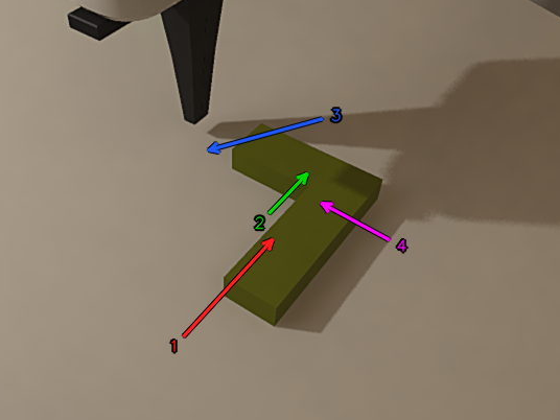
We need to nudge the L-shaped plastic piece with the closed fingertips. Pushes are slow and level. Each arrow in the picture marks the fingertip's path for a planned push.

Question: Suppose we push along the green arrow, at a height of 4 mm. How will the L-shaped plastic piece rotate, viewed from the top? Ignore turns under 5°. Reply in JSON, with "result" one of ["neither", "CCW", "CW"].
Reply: {"result": "CW"}
